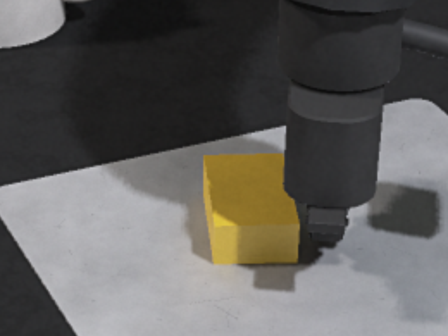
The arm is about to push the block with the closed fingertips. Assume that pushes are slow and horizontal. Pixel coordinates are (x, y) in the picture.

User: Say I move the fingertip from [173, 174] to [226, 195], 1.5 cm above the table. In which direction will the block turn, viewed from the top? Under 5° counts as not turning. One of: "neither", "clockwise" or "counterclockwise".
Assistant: clockwise
